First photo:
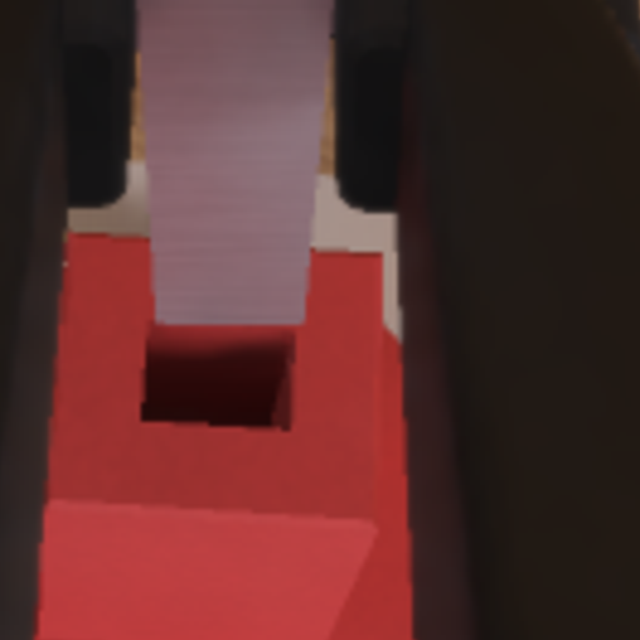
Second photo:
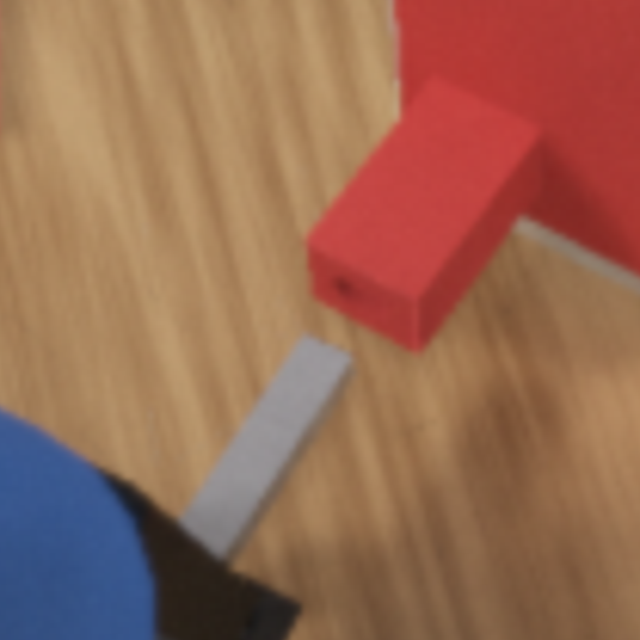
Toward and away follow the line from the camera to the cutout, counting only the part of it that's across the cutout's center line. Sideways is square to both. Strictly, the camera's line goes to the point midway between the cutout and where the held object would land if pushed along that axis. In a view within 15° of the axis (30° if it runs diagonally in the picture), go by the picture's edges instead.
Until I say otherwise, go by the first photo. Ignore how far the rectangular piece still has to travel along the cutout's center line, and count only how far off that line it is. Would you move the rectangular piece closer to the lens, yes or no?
Yes
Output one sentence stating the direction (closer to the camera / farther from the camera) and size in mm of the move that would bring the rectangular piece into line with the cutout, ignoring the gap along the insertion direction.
Move it 2.5 mm closer to the camera.
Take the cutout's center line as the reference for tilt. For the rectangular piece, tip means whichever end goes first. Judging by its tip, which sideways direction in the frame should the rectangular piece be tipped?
Left
